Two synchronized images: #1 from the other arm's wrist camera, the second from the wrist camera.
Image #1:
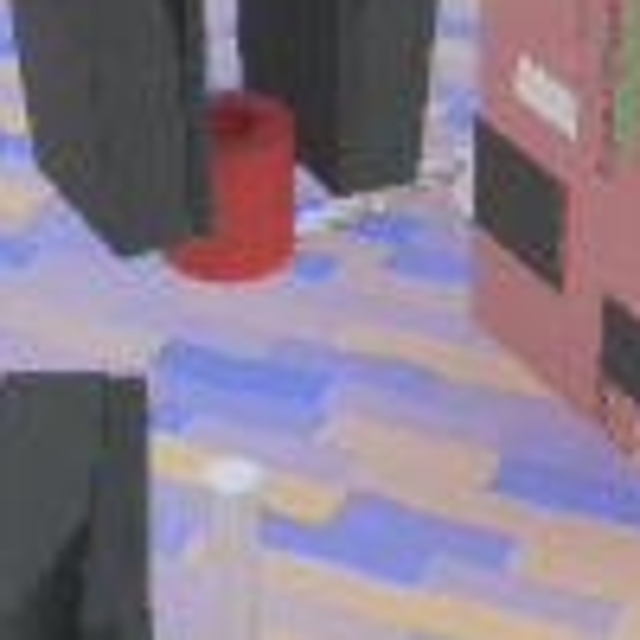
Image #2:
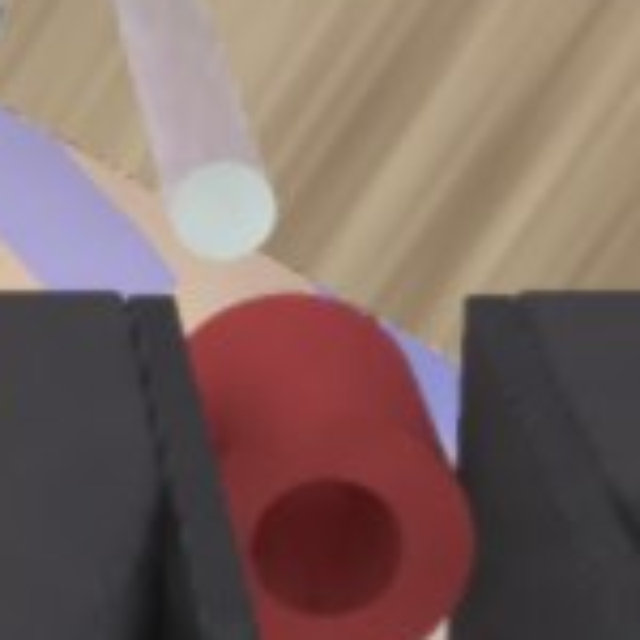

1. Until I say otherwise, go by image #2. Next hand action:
It's lined up and straight, so slide it straight on.
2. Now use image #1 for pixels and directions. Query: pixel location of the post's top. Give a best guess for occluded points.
(231, 474)
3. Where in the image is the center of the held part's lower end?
(227, 249)
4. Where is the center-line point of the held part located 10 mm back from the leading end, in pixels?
(225, 166)
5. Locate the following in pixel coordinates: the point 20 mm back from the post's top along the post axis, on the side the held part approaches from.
(228, 320)
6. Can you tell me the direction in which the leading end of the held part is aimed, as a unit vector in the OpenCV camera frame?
[0.02, 0.89, 0.46]
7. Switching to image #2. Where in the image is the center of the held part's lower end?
(285, 414)
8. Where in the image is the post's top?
(223, 210)
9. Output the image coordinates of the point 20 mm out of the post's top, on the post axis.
(264, 346)
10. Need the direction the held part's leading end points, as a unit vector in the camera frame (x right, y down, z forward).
[0.03, -0.28, 0.96]
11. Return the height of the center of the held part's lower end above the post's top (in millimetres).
29
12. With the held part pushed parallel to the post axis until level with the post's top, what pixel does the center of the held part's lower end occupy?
(223, 210)
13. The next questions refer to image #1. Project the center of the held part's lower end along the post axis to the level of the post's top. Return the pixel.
(231, 474)
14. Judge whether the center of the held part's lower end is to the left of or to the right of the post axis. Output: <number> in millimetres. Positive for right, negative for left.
0
